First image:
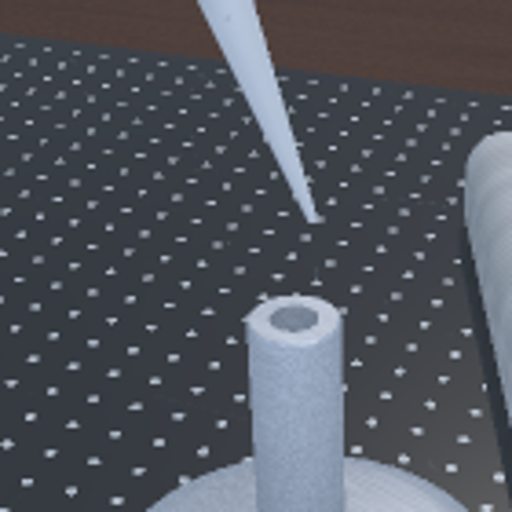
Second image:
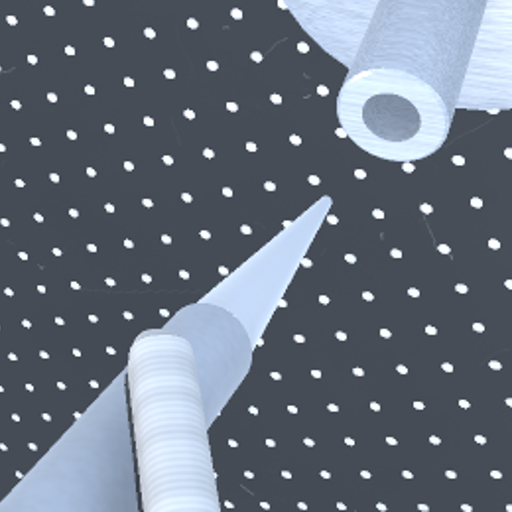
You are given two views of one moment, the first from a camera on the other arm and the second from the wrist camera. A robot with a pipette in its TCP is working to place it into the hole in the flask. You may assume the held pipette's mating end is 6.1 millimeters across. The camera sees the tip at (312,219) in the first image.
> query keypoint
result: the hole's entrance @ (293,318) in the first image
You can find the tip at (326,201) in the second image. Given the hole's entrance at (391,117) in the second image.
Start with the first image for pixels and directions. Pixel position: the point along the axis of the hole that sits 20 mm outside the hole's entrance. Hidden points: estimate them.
(289,186)

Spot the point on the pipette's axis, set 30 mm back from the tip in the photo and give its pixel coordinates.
(242,42)

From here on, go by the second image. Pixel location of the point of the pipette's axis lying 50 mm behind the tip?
(167,397)

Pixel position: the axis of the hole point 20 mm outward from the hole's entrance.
(351,227)

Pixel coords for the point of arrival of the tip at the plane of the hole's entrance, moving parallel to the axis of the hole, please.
(360,115)

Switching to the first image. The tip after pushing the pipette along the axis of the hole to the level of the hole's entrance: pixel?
(315,326)

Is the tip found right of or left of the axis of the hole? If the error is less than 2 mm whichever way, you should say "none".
right

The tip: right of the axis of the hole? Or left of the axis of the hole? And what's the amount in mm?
right, 2.9 mm

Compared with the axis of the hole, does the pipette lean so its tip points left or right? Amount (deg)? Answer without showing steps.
right, 14°

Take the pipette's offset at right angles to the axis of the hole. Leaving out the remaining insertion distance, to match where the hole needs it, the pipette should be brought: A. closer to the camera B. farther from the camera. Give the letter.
B

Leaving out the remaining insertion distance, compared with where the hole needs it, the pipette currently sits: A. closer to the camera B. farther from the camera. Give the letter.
A

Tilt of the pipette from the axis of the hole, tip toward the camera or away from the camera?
away

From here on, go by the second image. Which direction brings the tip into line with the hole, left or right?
right

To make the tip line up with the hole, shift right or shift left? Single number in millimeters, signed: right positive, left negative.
3.2
